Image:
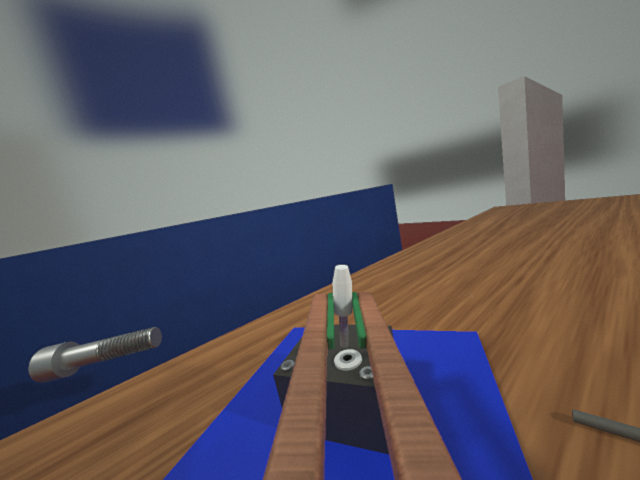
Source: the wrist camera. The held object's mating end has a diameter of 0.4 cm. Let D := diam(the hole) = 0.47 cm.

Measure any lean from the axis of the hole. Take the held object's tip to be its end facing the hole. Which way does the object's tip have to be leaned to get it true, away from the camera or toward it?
Toward
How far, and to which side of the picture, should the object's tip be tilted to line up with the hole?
8.3° to the right
